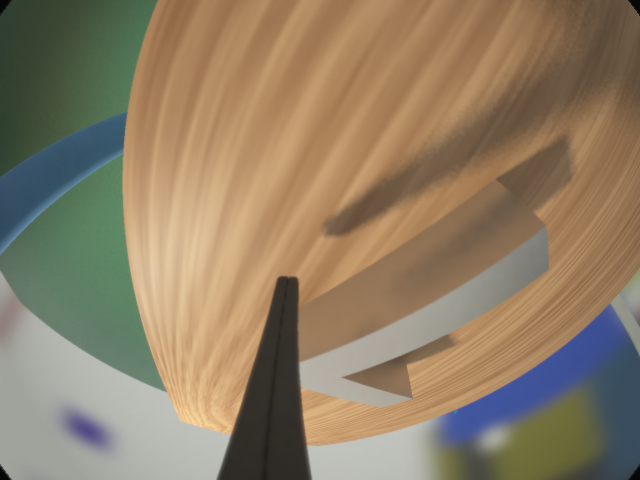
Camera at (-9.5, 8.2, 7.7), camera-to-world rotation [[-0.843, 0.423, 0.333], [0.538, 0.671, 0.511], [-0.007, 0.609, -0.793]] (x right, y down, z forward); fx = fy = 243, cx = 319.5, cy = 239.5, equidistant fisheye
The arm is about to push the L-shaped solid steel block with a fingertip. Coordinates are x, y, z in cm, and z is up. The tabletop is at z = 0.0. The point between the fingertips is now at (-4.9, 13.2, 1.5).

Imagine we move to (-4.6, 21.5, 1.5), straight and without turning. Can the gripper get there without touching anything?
No

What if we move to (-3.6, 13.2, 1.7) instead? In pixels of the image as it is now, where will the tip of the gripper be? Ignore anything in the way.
(262, 296)

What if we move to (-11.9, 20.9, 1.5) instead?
(484, 309)
